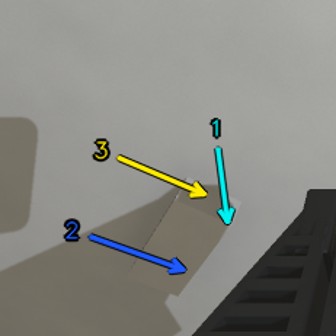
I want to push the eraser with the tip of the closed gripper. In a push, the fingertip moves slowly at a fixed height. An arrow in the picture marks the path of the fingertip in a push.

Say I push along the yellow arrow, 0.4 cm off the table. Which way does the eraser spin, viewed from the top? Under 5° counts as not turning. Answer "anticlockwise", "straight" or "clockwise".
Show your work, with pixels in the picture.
The push goes from (119, 158) to (204, 194).
In the picture, it goes mostly right.
The center of mass is at (182, 240). Projected to the push's height, it's at (184, 235).
The push's line passes above the center of mass.
Pushing right, above the center of mass, turns it clockwise.
Answer: clockwise
